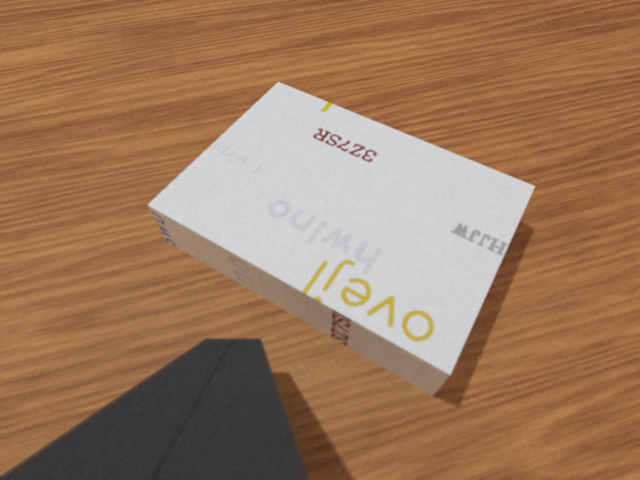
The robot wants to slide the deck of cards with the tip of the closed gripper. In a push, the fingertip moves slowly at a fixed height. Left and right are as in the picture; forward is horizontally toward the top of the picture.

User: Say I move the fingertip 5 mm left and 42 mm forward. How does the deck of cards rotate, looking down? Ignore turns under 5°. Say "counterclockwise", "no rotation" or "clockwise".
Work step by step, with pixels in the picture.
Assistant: The push goes from [236, 367] to [235, 213].
In the picture, it goes mostly up.
The center of mass is at [343, 214].
The push's line passes left of the center of mass.
Pushing up, left of the center of mass, turns it clockwise.
Answer: clockwise
